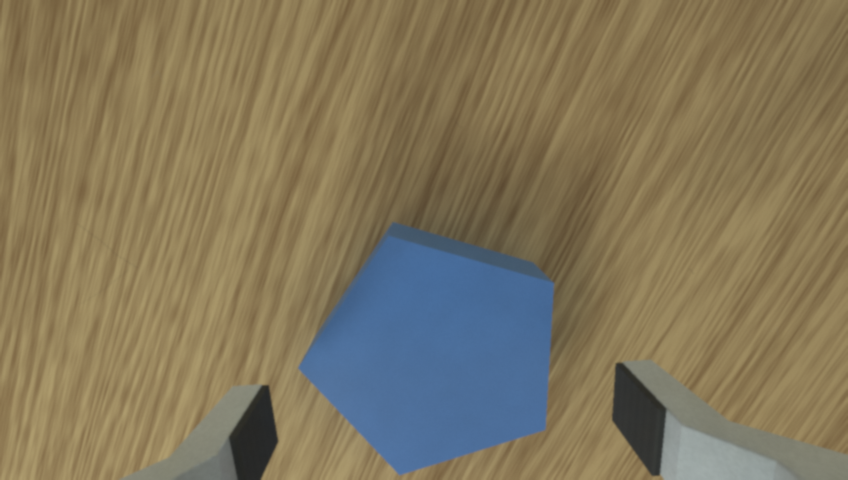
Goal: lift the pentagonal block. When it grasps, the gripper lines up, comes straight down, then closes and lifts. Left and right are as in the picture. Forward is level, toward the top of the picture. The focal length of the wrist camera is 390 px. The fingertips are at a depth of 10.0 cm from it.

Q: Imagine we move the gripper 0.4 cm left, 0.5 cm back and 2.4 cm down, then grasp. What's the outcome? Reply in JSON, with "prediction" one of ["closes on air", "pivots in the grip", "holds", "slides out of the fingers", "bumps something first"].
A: {"prediction": "holds"}

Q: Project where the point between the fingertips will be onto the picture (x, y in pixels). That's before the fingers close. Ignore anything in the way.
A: [426, 368]

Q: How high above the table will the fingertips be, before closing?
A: 1.1 cm

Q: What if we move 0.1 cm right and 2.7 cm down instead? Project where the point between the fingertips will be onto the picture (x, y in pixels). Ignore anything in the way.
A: [441, 349]

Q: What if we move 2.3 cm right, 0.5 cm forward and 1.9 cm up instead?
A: [560, 438]

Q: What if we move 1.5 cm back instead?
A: [443, 452]

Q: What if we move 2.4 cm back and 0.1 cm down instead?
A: [443, 476]

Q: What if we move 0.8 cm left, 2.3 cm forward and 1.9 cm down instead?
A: [412, 290]

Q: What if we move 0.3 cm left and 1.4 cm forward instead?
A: [432, 351]
